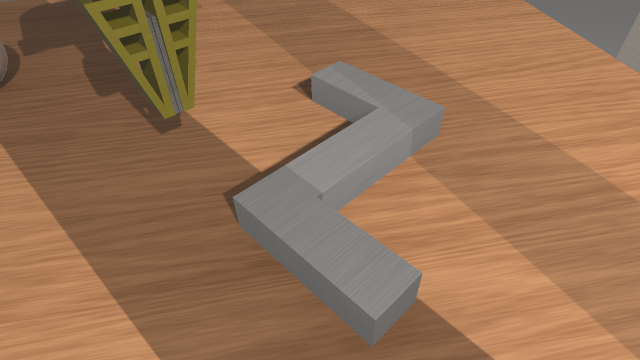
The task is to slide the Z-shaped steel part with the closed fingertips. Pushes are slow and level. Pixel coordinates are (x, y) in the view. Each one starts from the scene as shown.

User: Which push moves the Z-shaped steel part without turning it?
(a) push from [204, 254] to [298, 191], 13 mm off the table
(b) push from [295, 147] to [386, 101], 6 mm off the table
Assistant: (a)

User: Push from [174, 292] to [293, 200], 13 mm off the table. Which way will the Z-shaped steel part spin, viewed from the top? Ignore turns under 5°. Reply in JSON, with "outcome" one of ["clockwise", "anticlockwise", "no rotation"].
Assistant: {"outcome": "no rotation"}

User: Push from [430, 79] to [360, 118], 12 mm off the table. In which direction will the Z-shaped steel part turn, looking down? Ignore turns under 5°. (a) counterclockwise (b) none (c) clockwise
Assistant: a

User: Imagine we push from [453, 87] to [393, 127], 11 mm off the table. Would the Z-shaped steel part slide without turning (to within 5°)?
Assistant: Yes

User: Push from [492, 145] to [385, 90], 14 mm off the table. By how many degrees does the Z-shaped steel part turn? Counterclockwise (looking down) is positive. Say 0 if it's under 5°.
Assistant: 27

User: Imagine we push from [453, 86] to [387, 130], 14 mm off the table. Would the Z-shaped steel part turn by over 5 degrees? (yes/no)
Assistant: no

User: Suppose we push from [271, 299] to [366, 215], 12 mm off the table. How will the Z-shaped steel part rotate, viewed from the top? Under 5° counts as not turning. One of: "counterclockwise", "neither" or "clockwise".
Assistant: counterclockwise

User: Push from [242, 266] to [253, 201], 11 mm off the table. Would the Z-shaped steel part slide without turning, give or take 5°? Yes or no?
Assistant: No

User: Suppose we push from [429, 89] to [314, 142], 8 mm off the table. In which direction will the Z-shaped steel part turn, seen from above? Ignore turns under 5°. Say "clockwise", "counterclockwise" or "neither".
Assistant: counterclockwise

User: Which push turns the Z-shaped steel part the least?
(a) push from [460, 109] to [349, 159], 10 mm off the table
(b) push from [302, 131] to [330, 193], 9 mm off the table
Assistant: (a)
